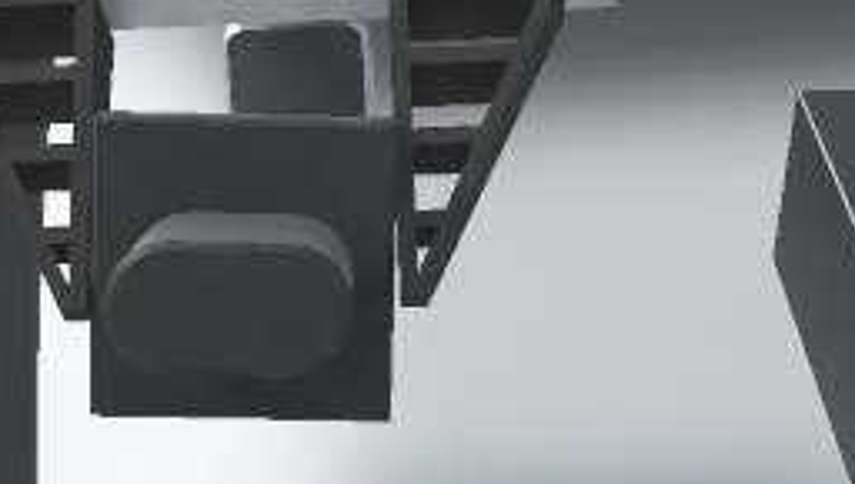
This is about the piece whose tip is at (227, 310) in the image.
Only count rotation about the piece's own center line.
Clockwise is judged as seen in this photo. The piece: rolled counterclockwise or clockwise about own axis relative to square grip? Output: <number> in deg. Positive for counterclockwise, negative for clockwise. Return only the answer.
-4

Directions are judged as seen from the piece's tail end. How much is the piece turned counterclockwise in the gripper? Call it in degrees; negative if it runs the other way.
4

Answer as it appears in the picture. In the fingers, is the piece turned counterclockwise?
No

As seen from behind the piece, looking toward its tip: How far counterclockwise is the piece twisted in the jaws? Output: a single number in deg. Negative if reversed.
4
